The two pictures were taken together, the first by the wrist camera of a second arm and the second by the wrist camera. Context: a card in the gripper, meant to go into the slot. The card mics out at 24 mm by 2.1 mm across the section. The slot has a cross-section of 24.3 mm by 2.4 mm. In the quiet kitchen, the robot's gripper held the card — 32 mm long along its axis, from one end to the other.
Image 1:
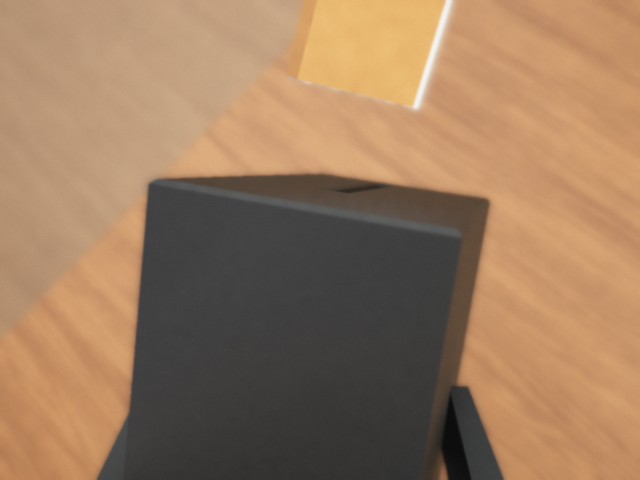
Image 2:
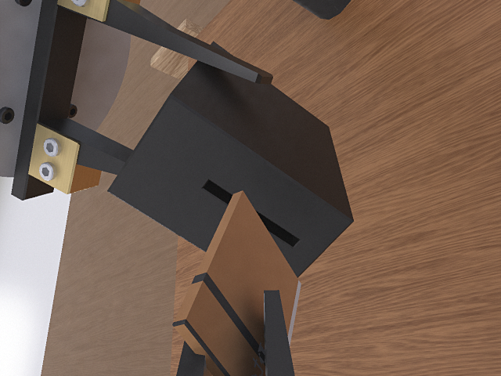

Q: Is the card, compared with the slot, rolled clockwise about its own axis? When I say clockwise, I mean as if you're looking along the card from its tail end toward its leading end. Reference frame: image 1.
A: yes
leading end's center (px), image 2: (269, 240)
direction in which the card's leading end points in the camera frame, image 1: [-0.26, 0.92, 0.28]

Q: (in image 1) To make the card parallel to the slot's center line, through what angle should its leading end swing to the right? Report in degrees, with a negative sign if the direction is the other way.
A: +8

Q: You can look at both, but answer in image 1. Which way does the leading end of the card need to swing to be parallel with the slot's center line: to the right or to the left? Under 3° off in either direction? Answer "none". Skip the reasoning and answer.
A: right

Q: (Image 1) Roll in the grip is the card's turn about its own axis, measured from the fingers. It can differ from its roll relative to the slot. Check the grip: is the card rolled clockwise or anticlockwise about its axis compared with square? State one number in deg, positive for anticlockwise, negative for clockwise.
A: +29

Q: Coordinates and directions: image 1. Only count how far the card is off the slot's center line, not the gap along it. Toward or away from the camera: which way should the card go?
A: Toward the camera

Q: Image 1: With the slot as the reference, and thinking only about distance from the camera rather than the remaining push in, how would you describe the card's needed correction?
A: Closer to the camera
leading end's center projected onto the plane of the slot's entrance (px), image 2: (270, 211)
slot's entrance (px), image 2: (252, 215)
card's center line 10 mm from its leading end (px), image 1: (381, 15)
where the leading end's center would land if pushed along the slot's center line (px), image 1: (346, 182)
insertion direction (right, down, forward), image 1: [-0.13, 0.98, 0.17]
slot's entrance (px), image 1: (364, 187)
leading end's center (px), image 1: (358, 95)

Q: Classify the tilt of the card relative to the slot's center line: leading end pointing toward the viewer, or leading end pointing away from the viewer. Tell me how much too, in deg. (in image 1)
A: 7° away

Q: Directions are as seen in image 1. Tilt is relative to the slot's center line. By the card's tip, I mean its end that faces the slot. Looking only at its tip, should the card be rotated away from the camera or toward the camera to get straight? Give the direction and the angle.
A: Toward the camera, 7°
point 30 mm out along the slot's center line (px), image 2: (241, 309)
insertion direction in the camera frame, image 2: [0.06, -0.45, 0.89]
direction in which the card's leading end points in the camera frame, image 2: [0.22, -0.52, 0.83]
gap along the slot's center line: 11.3 mm
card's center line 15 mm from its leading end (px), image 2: (252, 295)

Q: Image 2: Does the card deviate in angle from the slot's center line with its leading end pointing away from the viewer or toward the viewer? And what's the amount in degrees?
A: 6° toward

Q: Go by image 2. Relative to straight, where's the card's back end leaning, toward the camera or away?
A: It's leaning away from the camera.
